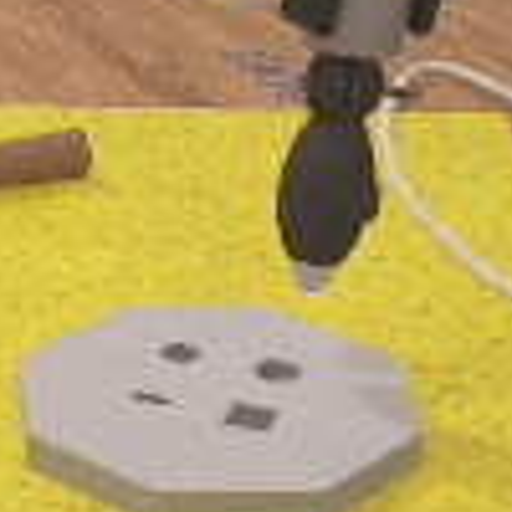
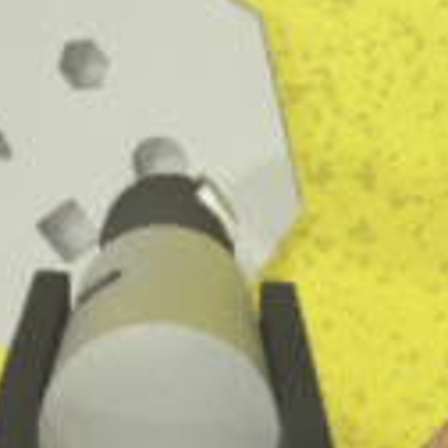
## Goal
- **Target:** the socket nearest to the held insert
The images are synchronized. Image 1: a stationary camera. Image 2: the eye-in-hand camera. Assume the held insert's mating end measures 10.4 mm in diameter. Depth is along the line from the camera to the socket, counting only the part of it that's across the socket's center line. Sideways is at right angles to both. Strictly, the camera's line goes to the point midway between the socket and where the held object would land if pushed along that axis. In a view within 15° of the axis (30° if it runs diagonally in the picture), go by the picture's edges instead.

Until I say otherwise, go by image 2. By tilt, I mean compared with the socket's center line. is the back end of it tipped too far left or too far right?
right
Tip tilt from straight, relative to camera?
9.1° away from the camera.
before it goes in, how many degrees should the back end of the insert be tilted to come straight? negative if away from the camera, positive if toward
-9.1°
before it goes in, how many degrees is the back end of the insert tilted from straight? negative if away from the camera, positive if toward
+9.1°
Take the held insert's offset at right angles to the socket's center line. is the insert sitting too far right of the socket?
yes
